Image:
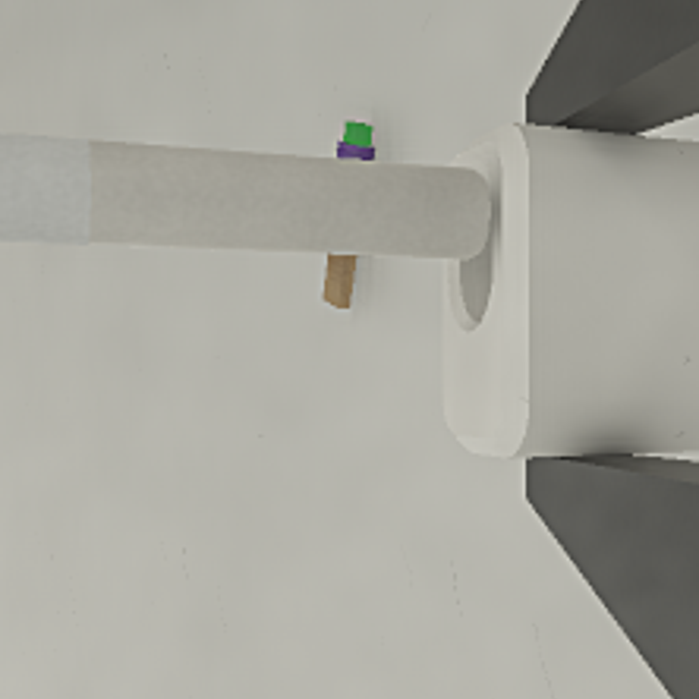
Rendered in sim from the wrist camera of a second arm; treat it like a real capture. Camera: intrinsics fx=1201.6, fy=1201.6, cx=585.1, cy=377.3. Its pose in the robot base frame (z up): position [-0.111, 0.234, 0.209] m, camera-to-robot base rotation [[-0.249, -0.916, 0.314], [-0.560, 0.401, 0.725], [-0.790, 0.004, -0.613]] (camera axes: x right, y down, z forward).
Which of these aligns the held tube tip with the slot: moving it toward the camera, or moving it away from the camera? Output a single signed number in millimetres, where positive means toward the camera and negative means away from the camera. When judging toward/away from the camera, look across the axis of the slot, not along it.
-4.7

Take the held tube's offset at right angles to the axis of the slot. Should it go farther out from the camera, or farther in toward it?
Farther out from the camera, 4.7 mm.

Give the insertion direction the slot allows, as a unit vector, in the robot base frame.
[-0.09, -0.19, -0.98]

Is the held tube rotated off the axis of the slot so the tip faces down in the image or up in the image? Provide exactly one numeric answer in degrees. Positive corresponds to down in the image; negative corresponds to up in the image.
-0.4

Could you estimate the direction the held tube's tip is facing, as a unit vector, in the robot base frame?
[-0.08, -0.20, -0.98]

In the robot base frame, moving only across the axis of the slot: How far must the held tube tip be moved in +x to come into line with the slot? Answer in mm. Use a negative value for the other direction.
-2.5

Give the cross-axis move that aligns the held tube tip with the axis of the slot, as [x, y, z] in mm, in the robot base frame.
[-2.5, 6.8, -1.1]

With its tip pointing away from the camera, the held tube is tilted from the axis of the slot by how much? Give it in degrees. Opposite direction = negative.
-0.3

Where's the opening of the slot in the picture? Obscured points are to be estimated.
(469, 265)

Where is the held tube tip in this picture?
(476, 214)

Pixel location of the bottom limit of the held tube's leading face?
(474, 255)

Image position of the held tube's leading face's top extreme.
(477, 173)

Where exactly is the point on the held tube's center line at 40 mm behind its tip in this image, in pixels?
(69, 191)

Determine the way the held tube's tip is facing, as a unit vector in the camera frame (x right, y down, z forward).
[0.90, -0.01, 0.43]

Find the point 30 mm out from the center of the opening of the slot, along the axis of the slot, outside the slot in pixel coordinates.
(188, 253)

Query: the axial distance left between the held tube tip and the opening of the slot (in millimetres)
1.2 mm

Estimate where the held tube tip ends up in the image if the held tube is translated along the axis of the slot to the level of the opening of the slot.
(486, 215)

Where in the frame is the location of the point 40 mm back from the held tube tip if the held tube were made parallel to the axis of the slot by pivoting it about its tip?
(69, 188)
